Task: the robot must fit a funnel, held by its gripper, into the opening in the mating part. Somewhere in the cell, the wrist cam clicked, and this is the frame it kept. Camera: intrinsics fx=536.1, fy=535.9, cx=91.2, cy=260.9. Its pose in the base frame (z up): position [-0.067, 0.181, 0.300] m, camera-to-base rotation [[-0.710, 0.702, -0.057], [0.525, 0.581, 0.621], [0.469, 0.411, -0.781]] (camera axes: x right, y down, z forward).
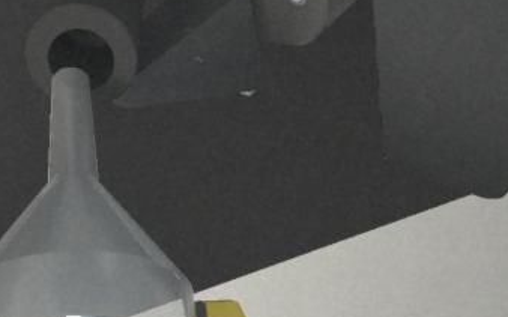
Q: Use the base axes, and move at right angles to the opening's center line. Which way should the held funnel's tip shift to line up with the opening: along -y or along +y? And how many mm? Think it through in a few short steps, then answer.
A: Move right ≈ 1.2 mm, along [-0.53, 0.71, 0.46]
Move to the far side ≈ -4.3 mm, along [0.54, 0.70, -0.47]
y: 1.2 × 0.71 + -4.3 × 0.7 = -2.2 mm
So: 2.2 mm -y
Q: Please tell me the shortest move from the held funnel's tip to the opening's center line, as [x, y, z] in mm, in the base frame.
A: [-3.0, -2.2, 2.6]
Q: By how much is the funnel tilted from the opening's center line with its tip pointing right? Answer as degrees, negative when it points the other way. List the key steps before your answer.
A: Tip at (70, 81)
50 mm back along its center line: (76, 282)
If it were straight, that would be at (30, 246)
The difference has a component of 55.0 px right
At about 5.59 px/mm, that's 55.0 / 5.59 = 9.8 mm
Its back end leans asin(9.8 / 50) = 11° that way, so its tip points left
So: -11
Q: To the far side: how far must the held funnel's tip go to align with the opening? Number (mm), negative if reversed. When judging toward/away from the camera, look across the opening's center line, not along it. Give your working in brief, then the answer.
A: Tip at (70, 81), opening at (80, 61)
Gap along the axis ≈ 2.1 mm
Pushed straight in, it lands at (71, 76)
Its miss has a component of 17.1 px to the far side
Scale that way ≈ 3.93 px/mm
Offset = 17.1 / 3.93 = 4.4 mm
So: -4.4
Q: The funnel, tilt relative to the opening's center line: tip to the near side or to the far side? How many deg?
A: 11 degrees to the near side
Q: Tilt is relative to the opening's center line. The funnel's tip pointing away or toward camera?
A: toward
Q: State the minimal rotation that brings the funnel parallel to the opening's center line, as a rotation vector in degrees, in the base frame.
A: [12, 0, -11]
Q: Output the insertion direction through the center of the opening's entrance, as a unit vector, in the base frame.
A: [-0.66, 0.00, -0.75]
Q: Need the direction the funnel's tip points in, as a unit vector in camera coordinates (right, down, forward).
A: [-0.04, -0.90, 0.43]
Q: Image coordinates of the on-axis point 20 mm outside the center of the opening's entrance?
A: (68, 114)
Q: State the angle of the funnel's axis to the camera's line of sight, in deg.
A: 46
